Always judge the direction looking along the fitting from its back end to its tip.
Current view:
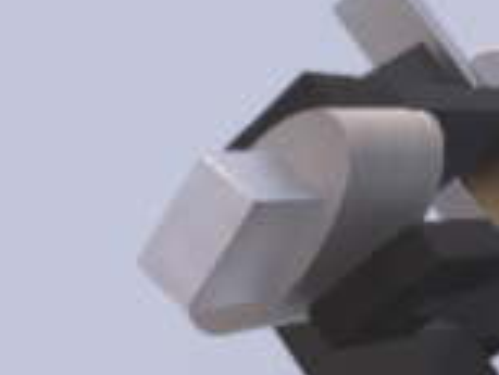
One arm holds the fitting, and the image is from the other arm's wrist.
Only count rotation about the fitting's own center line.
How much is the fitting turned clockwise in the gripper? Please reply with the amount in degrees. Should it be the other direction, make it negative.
+13.8

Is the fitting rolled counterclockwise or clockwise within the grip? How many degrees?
13.8 degrees clockwise
